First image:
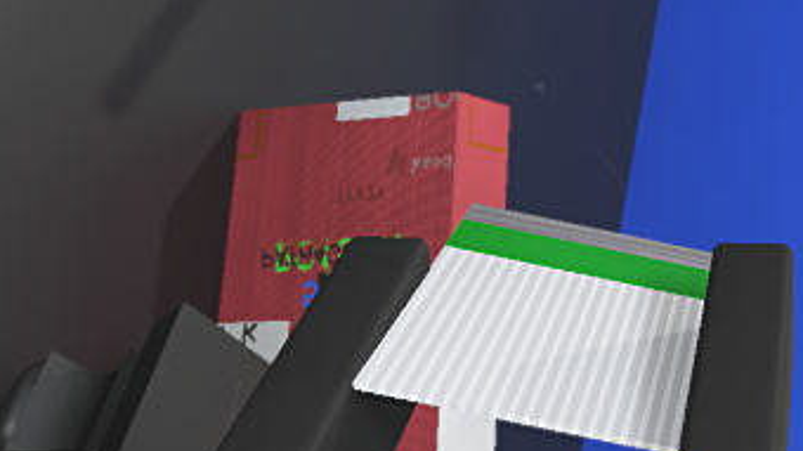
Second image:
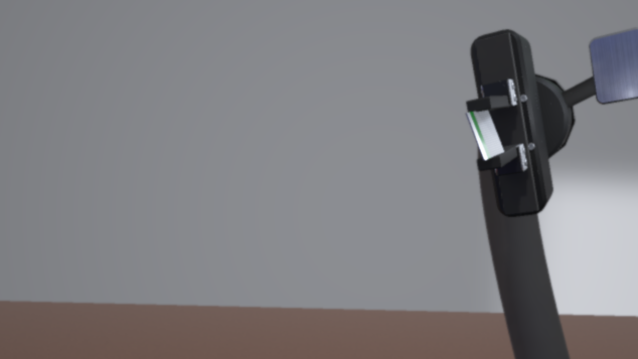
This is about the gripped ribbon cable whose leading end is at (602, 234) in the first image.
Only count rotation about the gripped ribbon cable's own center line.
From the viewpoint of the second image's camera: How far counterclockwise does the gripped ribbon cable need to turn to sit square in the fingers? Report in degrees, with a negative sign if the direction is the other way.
-12
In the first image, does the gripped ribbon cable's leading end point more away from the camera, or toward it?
Away
